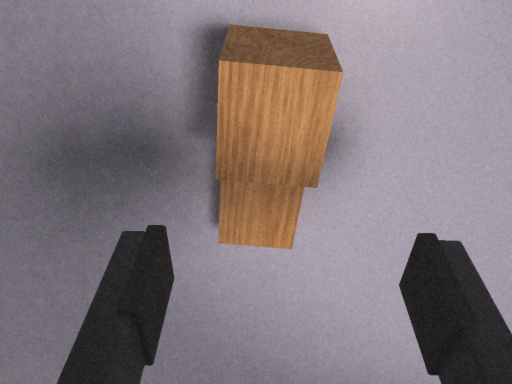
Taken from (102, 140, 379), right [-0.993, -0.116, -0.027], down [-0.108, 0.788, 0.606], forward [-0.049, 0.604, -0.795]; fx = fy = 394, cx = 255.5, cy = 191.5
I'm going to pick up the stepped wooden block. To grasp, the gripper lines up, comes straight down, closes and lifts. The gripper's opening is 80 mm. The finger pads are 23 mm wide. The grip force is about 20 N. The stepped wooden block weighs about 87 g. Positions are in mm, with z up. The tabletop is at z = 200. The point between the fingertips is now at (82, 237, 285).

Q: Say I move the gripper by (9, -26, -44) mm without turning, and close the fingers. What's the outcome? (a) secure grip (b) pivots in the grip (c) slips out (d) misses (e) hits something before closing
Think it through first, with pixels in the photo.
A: Open fingertips: (170, 121) and (376, 126)
Their height above the table: 41 mm
Way in: clear.
The fingers overlap it by 4 mm from their tips.
Width at the pads: 44 mm
Once gripped, the pads press on it head-on.
Weight: about 87 g
Center of mass: (268, 138), 20 mm horizontally from the middle of where it's gripped
The pads can hold that.
Answer: a

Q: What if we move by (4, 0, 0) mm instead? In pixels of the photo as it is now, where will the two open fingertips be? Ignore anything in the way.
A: (159, 252) and (396, 259)
